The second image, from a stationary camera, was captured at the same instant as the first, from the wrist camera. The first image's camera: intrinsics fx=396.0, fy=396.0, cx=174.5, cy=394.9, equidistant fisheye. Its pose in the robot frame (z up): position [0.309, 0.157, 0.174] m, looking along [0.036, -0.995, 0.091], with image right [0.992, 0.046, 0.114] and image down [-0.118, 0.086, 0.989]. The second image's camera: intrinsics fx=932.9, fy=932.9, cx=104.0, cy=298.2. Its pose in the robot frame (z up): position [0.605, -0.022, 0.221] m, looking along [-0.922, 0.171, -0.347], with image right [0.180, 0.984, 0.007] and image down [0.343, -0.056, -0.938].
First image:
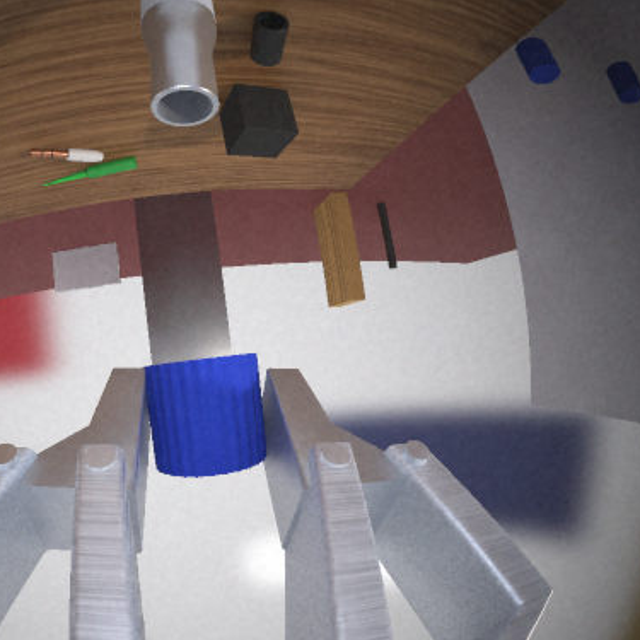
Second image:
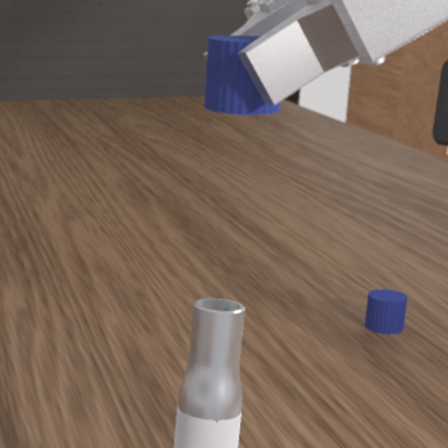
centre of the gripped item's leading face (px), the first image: [199, 359]
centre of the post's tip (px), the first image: [184, 107]
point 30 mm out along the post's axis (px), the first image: [191, 206]
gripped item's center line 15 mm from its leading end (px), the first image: [208, 430]
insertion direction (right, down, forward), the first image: [-0.04, -1.00, -0.02]
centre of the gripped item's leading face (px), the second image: [241, 108]
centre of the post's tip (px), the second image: [219, 304]
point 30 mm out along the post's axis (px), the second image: [227, 217]
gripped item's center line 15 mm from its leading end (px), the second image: [245, 60]
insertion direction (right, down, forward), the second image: [-0.06, 0.96, 0.26]
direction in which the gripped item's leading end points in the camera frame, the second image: [-0.03, 0.94, 0.35]
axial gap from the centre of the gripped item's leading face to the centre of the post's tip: 65.2 mm
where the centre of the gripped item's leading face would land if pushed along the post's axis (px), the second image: [222, 304]
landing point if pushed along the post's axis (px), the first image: [185, 105]
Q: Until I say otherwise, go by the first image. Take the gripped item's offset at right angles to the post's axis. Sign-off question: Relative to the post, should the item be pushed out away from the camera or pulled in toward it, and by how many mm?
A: Out away from the camera, 1.1 mm
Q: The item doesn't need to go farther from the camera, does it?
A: Yes, it does.
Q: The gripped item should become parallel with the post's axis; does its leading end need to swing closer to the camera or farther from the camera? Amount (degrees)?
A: 4 deg farther
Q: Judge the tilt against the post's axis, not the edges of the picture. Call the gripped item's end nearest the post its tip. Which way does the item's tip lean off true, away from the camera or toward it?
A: Toward
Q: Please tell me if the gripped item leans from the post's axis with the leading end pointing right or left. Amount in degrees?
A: 5 deg left
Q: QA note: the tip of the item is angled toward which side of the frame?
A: Left
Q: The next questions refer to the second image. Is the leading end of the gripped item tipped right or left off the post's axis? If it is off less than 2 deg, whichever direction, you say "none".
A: none
